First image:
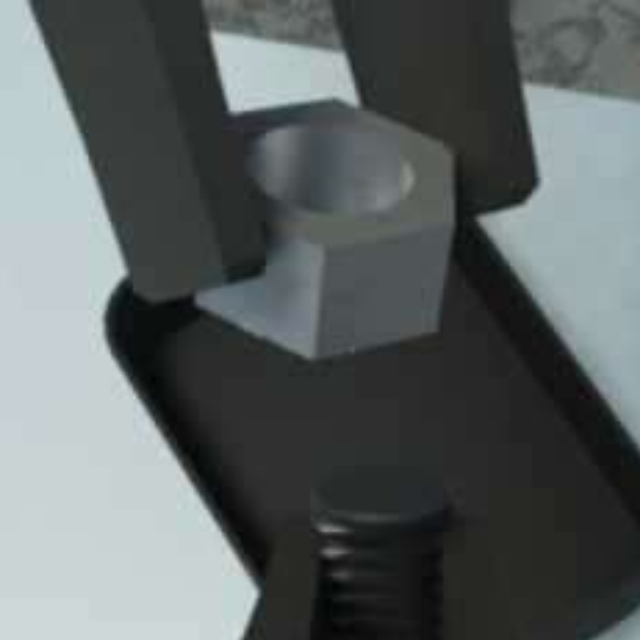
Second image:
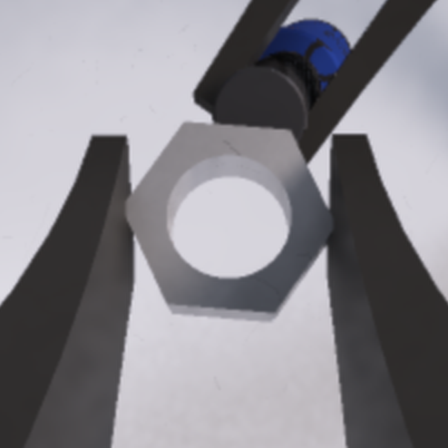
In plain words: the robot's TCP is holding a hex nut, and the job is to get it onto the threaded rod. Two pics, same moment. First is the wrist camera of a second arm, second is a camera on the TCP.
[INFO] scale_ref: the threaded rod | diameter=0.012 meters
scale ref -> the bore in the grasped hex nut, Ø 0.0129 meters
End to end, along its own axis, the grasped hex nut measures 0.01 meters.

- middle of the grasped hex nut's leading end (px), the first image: (319, 280)
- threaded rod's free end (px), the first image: (381, 489)
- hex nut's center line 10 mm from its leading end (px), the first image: (329, 170)
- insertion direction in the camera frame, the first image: [-0.01, 0.88, 0.47]
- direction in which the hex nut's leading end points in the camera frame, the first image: [-0.14, 0.65, 0.74]
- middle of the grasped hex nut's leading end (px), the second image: (230, 233)
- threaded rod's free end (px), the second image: (259, 115)
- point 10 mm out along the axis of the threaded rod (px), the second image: (250, 124)
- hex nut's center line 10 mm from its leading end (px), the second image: (228, 216)
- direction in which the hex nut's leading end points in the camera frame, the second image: [0.00, 0.16, 0.99]
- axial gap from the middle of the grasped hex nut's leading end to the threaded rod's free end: 14.2 mm
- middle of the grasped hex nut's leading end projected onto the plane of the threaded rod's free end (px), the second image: (244, 210)
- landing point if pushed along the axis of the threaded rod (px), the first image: (324, 445)
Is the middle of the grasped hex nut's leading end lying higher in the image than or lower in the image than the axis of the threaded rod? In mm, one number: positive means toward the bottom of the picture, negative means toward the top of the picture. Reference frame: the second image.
11.7
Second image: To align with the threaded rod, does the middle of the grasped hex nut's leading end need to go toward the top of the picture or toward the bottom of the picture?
up
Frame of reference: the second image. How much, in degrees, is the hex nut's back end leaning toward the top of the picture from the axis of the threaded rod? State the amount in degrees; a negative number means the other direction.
21
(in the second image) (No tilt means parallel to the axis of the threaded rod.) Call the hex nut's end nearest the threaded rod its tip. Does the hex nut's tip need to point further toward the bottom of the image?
No
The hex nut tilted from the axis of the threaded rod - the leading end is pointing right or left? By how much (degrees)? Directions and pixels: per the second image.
6° left
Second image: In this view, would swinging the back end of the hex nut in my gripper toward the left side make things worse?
No
